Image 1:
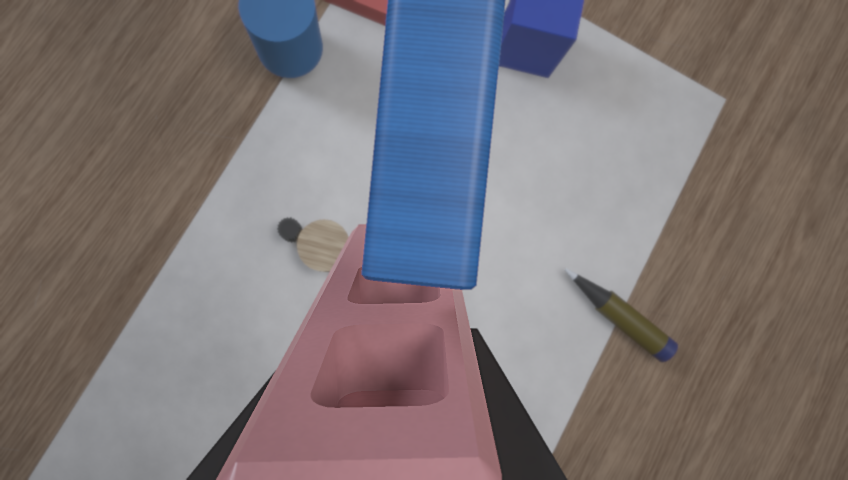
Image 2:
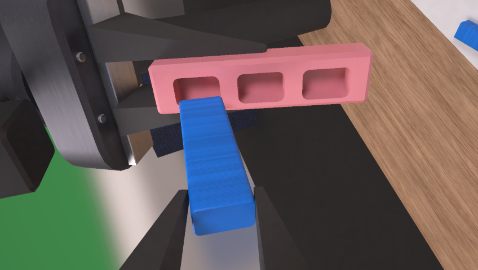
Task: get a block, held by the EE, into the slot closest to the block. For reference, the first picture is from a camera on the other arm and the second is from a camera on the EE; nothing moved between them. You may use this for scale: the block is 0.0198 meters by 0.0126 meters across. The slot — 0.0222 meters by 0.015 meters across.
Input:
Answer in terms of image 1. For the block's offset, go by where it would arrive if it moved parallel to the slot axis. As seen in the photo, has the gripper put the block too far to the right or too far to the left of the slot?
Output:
It has put it too far to the right.
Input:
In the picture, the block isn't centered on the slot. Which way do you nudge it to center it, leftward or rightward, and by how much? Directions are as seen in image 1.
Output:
Leftward, 4.9 mm
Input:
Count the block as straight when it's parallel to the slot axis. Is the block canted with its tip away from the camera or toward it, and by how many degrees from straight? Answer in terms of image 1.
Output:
Tip toward the camera, 12°
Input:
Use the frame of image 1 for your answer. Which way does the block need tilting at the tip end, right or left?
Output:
Right
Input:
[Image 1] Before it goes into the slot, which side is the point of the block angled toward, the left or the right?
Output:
It's angled toward the left.
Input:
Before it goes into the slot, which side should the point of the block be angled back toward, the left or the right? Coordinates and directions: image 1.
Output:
It should be angled back toward the right.
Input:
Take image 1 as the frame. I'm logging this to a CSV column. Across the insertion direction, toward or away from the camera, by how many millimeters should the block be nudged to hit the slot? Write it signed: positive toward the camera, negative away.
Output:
2.4
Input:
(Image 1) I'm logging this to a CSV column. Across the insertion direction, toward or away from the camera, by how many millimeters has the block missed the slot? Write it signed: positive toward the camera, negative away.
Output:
-2.4
